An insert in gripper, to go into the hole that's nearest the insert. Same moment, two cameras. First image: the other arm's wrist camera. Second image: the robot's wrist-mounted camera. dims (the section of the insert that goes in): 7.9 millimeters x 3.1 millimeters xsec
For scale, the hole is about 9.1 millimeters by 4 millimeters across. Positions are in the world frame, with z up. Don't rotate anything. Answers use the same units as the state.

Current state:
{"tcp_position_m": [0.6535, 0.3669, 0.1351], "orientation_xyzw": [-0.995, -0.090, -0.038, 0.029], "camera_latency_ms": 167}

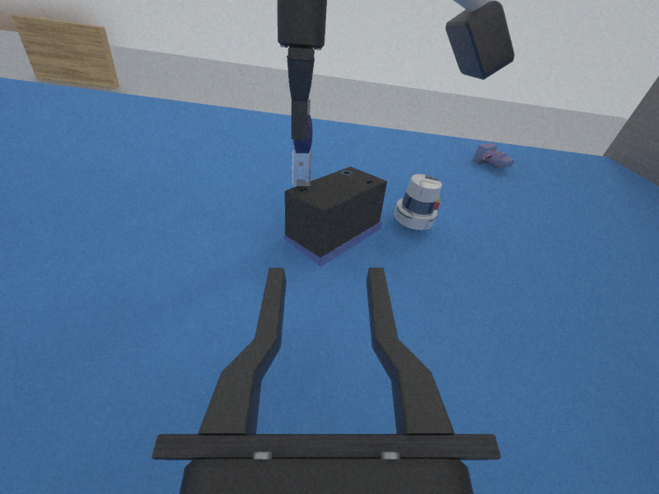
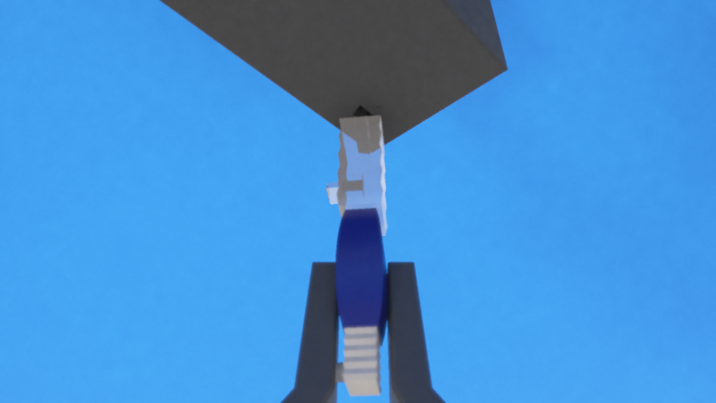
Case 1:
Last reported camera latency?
167 ms
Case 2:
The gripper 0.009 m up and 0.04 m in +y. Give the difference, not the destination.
[0.0000, 0.0400, 0.0090]
